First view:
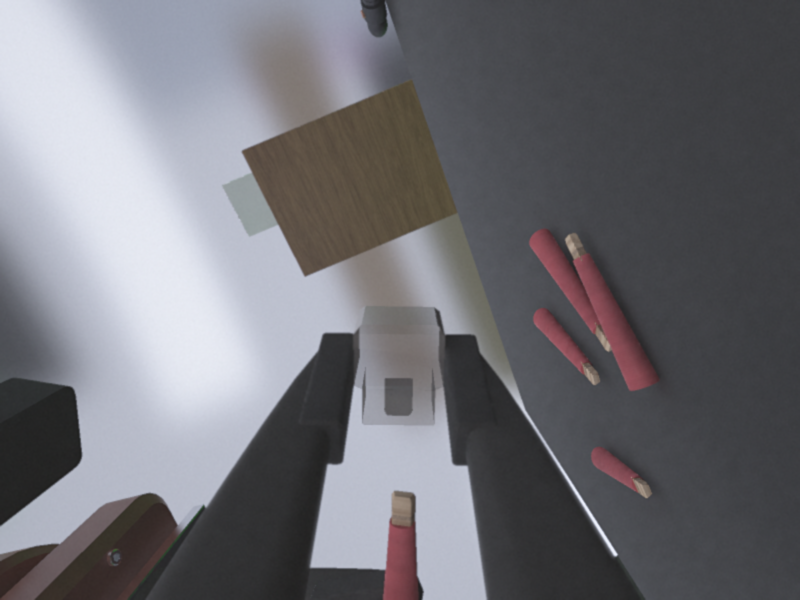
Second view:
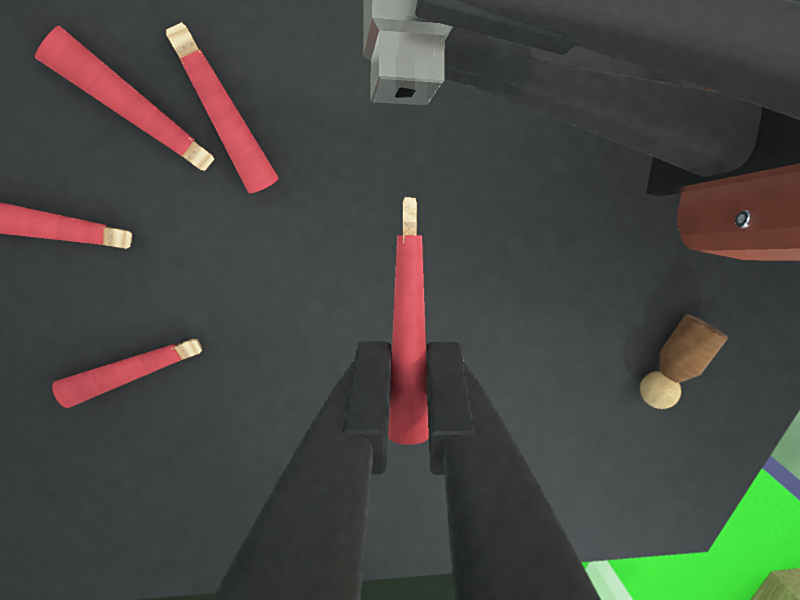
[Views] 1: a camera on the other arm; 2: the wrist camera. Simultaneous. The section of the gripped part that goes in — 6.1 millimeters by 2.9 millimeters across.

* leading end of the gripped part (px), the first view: (403, 494)
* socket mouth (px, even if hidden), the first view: (398, 411)
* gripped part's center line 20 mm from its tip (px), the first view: (401, 561)
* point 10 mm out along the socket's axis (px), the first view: (397, 449)
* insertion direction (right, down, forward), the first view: [0.01, -0.96, -0.28]
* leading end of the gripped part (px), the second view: (409, 198)
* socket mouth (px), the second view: (405, 93)
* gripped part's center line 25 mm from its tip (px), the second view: (409, 314)
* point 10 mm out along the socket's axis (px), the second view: (404, 141)
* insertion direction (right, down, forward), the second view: [0.01, -1.00, -0.07]
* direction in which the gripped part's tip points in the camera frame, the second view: [0.01, -1.00, -0.06]
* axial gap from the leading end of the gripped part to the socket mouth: 22 mm
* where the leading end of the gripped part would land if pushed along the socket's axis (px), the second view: (410, 95)
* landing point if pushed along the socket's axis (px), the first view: (404, 414)
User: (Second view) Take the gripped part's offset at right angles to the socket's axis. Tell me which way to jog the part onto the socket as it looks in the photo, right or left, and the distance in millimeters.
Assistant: Left, 1 millimeter
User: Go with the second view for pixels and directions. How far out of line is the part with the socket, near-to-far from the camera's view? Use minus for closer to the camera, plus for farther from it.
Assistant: +2 mm
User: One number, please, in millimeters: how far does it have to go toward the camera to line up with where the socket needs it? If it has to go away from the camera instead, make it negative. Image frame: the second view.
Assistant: +2 mm
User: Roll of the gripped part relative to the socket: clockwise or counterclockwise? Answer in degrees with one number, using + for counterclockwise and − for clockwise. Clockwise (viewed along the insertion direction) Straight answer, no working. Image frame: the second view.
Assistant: 10
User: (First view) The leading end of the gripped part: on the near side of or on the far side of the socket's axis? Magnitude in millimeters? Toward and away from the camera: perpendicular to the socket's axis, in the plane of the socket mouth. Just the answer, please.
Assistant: 1 mm to the near side
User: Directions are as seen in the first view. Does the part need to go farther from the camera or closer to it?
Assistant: Farther from the camera, by 1 mm.
